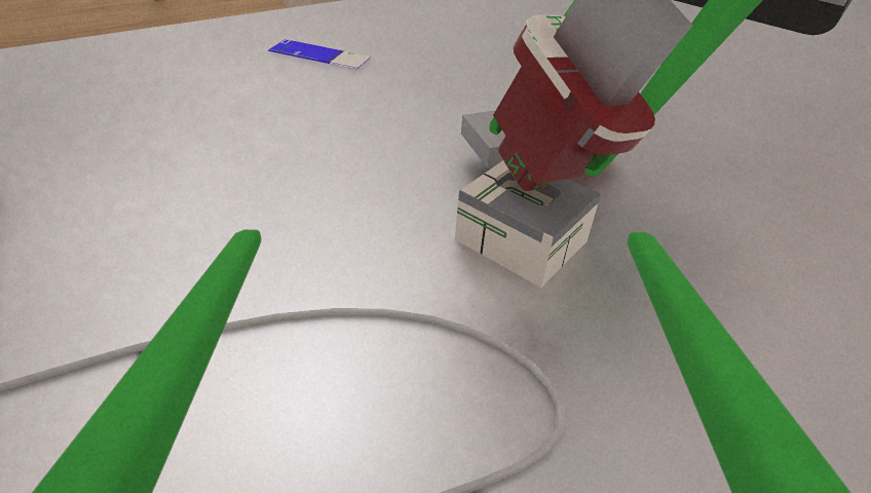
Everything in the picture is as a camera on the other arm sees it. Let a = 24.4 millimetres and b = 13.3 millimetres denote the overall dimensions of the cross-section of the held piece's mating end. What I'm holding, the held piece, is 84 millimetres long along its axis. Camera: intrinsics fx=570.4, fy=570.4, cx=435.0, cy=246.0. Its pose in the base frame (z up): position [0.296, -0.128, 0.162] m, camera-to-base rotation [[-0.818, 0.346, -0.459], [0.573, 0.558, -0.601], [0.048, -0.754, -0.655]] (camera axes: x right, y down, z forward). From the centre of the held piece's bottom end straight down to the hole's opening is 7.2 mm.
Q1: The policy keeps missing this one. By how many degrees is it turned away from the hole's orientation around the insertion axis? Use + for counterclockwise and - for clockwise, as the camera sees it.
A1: -21°

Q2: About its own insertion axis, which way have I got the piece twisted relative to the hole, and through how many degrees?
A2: Clockwise, through 21 degrees.

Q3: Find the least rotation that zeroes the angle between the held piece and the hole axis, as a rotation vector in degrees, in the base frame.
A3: [21, 7, 0]

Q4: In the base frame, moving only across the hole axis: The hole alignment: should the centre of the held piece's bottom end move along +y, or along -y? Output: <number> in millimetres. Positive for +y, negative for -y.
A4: 4.1

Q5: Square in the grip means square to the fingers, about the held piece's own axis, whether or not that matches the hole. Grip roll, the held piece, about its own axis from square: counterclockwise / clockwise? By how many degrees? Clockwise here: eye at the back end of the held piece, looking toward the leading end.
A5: clockwise, 21°

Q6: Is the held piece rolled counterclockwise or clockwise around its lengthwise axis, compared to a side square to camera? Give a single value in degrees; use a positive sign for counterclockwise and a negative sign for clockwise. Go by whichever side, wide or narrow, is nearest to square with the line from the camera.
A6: -34

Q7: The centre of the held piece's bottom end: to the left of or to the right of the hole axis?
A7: left

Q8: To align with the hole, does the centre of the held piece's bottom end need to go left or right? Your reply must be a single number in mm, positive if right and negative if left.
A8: 3.8

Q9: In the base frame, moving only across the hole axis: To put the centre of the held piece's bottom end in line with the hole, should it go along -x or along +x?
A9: -x

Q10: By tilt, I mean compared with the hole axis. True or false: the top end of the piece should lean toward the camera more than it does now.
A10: False

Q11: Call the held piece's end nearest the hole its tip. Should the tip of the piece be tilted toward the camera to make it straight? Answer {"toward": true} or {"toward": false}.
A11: {"toward": true}

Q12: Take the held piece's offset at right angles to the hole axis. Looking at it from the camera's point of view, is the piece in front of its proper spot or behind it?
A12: behind

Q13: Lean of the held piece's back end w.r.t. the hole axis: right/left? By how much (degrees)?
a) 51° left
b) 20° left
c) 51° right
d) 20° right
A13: d

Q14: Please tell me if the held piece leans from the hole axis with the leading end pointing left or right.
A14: left
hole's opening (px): [527, 186]
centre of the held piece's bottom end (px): [521, 168]
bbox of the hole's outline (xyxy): [493, 168, 560, 205]
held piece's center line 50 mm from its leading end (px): [586, 74]
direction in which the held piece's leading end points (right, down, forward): [-0.34, 0.54, 0.77]
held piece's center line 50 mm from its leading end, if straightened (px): [541, 49]
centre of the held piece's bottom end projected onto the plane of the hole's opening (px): [518, 182]
